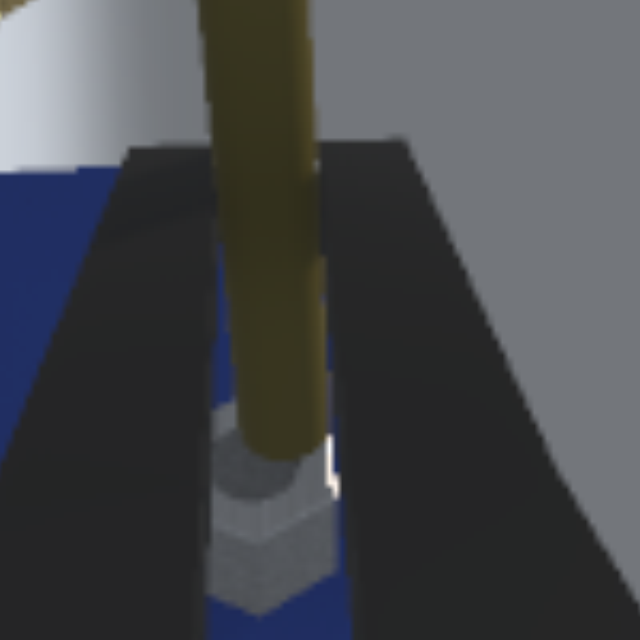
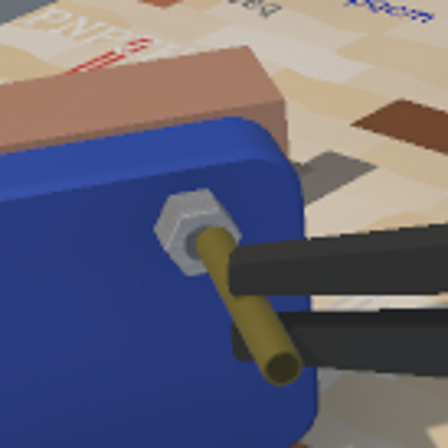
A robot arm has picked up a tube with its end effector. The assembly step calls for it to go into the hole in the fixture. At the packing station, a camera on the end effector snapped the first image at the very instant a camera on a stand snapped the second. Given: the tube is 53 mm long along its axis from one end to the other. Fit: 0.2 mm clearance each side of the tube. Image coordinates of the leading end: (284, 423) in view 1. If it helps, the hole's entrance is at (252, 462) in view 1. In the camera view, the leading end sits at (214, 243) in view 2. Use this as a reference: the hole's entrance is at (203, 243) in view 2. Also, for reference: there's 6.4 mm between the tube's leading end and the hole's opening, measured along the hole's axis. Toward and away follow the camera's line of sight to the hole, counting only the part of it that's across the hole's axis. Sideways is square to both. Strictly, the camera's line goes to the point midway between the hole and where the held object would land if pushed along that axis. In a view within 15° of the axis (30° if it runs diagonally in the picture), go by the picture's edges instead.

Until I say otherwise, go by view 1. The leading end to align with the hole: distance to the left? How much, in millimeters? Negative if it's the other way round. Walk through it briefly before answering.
Leading end at (284, 423), hole at (252, 462)
Gap along the axis ≈ 6.4 mm
Pushed straight in, it lands at (285, 470)
Its miss has a component of 32.1 px to the right
Scale that way ≈ 11.28 px/mm
Offset = 32.1 / 11.28 = 2.8 mm
Answer: 2.8
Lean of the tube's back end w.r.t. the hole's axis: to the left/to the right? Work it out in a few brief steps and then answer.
Leading end at (284, 423)
30 mm back along its center line: (265, 170)
If it were straight, that would be at (279, 166)
The difference has a component of 13.9 px to the left
At about 13.11 px/mm, that's 13.9 / 13.11 = 1.1 mm
Its back end leans asin(1.1 / 30) = 2° that way, so its leading end points to the right
Answer: left
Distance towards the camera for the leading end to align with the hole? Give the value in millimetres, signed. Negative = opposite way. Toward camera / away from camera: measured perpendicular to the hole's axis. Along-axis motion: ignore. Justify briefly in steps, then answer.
View 1: leading end at (284, 423), hole at (252, 462)
View 2: leading end at (214, 243), hole at (203, 243)
Let g be the gap along the axis, d the offset away from view 1's camera, and s the offset to the right in view 1
s ≈ 2.8 mm
In view 1 it looks 3.1 mm out along the axis: 0.61 g + 0.79 d - 0.01 s = 3.1
In view 2 it looks 1.0 mm out along the axis: 0.48 g - 0.33 d - 0.81 s = 1.0
Solving: g = 6.2 mm, d = -0.8 mm
Answer: -0.8
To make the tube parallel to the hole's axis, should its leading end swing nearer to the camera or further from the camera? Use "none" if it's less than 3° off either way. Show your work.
If it were straight, the tube would be seen about 39° from end-on
It's seen about 38° from end-on
Its back end leans 39 - 38 = 1° nearer to the camera, so its leading end points further from the camera
Answer: none
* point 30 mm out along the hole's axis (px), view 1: (244, 218)
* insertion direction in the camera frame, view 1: [0.00, 0.82, 0.58]
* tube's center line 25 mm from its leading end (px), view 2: (245, 300)
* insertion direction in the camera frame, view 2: [-0.32, -0.48, 0.82]
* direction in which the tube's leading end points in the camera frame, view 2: [-0.33, -0.50, 0.80]
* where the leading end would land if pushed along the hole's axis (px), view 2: (207, 230)
